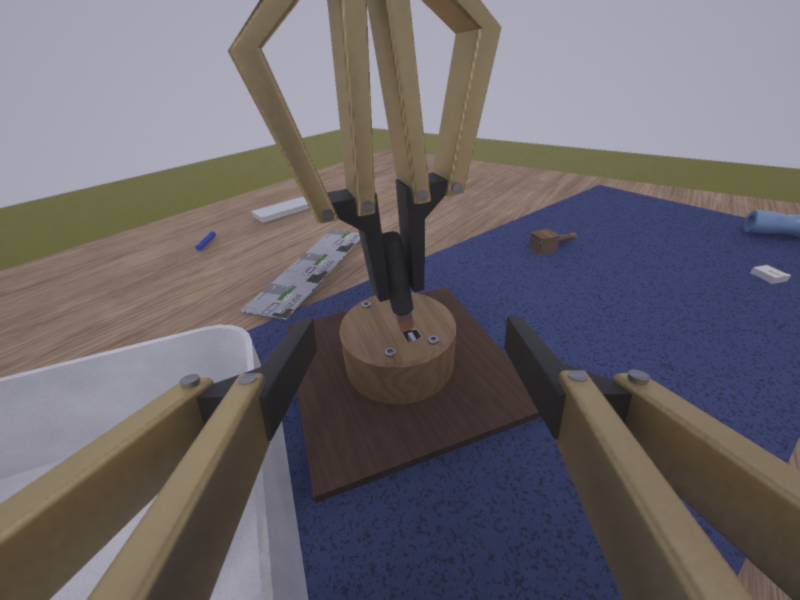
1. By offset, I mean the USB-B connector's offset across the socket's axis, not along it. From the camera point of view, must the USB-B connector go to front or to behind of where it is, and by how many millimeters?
To front, 1.6 mm

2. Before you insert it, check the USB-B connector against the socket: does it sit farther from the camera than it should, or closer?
Farther

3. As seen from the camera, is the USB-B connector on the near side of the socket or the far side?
far

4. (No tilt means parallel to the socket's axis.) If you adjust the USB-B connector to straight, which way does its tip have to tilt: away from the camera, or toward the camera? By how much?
Toward the camera, 2 degrees

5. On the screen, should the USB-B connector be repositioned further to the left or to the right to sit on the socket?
It should be repositioned further to the right.

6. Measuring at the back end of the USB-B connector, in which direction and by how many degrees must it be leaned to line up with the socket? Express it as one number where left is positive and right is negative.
-7°

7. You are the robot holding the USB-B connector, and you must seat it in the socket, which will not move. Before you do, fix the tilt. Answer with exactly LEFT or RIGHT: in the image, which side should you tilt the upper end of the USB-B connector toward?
RIGHT

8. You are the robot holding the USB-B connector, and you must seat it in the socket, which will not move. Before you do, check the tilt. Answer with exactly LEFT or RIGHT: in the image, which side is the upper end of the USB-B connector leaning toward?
LEFT
